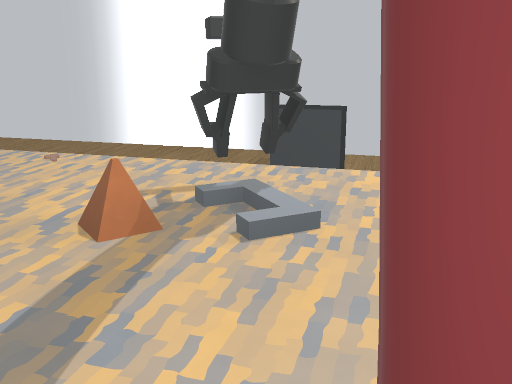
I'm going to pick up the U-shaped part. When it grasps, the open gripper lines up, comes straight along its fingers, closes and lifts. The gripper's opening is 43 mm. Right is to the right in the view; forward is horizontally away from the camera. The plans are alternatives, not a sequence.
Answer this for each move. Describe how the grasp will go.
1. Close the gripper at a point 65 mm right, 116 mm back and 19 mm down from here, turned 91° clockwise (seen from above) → The fingers miss it, and close on air.
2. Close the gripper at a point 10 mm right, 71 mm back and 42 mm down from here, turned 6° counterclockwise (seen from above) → A finger hits the U-shaped part on the way in.
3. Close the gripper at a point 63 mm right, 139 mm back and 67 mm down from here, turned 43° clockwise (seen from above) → A finger hits the U-shaped part on the way in.
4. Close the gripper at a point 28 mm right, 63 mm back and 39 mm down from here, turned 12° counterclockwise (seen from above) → It's held firmly, and lifts cleanly.
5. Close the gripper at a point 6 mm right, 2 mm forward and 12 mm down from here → The fingers miss it, and close on air.
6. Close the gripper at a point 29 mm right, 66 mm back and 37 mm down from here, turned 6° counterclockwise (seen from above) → It's held firmly, and lifts cleanly.
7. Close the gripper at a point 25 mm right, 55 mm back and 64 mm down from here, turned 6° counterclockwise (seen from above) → A finger hits the table on the way in.
